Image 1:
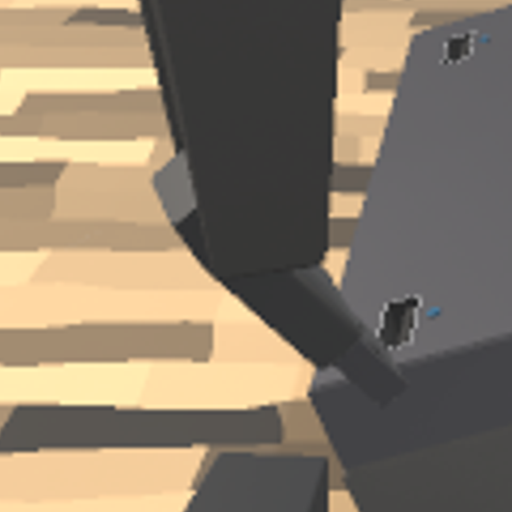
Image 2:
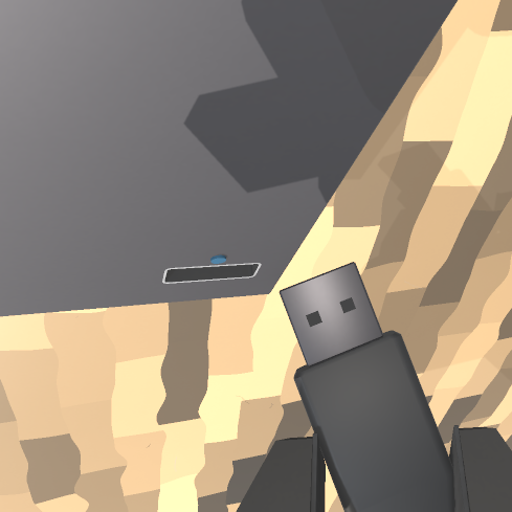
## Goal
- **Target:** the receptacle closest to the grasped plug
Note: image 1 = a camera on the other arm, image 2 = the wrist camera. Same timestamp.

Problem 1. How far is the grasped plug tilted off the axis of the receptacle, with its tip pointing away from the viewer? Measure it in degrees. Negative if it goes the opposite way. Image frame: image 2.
-17
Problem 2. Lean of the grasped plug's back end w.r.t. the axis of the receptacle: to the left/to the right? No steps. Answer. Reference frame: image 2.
right
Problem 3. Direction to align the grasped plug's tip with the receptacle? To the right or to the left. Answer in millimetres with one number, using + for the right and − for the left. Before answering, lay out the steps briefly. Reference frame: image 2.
Tip at (316, 276), receptacle at (212, 272)
Gap along the axis ≈ 1.7 mm
Pushed straight in, it lands at (314, 265)
Its miss has a component of 102.2 px to the right
Scale that way ≈ 6.96 px/mm
Offset = 102.2 / 6.96 = 14.7 mm
Final answer: -14.7
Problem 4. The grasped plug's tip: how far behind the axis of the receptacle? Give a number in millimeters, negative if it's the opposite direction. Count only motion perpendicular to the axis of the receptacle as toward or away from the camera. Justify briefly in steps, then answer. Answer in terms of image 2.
Image 2: tip at (316, 276), receptacle at (212, 272)
Image 1: tip at (381, 373), receptacle at (398, 323)
Let g be the gap along the axis, d the offset away from image 2's camera, and s the offset to the right in image 2
s ≈ 14.7 mm
In image 2 it looks 2.5 mm out along the axis: 0.93 g + 0.36 d - 0.03 s = 2.5
In image 1 it looks -4.5 mm across the axis (right is positive): -1.0 d - 0.05 s = -4.5
Solving: g = 1.7 mm, d = 3.8 mm
Final answer: 3.8
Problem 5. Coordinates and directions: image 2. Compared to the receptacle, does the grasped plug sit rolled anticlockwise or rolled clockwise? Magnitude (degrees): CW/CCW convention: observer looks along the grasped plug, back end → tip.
anticlockwise, 21°
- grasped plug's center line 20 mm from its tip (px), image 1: (285, 285)
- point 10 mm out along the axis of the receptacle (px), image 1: (371, 263)
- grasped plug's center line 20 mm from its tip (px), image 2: (365, 401)
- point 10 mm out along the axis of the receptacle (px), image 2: (220, 341)
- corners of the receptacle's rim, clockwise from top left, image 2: (167, 269), (259, 263), (252, 276), (164, 282)
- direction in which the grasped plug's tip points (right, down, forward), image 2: [-0.37, -0.93, 0.04]
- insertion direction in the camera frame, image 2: [-0.22, -0.90, 0.37]
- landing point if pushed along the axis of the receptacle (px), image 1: (386, 384)
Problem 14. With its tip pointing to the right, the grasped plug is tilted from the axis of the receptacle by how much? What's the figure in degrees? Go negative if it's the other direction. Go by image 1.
18
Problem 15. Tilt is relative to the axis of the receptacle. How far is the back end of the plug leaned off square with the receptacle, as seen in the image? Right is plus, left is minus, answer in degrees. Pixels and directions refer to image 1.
-18°
